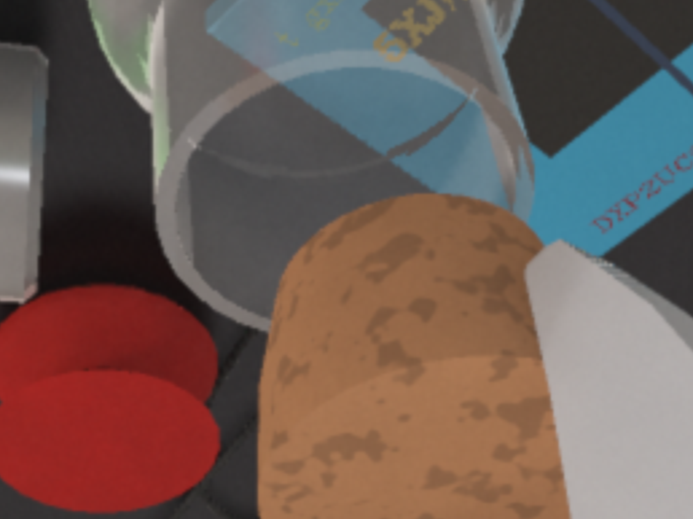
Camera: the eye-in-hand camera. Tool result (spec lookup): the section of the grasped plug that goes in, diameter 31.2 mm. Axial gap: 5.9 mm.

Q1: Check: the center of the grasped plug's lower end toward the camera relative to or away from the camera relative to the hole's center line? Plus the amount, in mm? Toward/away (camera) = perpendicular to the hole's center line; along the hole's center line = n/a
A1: away, 7.3 mm
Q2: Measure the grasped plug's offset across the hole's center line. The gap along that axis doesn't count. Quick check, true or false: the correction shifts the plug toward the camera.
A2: True
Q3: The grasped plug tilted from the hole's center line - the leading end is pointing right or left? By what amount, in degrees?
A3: 0°
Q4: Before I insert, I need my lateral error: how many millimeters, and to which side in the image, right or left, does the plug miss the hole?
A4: 4.7 mm, right
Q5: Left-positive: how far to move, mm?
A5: 4.7 mm
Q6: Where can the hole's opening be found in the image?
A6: (347, 210)
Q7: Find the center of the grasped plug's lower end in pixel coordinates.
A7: (414, 299)
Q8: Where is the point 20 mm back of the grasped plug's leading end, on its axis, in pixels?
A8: (447, 466)
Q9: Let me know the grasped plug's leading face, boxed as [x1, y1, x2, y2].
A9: [276, 193, 550, 389]
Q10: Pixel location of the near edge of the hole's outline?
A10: (319, 71)
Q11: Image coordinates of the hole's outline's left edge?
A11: (180, 242)
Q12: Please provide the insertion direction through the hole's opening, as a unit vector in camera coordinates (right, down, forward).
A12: [-0.12, -0.78, 0.62]
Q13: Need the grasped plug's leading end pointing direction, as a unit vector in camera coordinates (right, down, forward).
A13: [-0.12, -0.78, 0.62]
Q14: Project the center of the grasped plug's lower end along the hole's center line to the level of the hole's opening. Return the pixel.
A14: (405, 256)
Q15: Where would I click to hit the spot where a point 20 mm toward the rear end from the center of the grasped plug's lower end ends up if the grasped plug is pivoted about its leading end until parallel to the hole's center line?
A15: (448, 466)
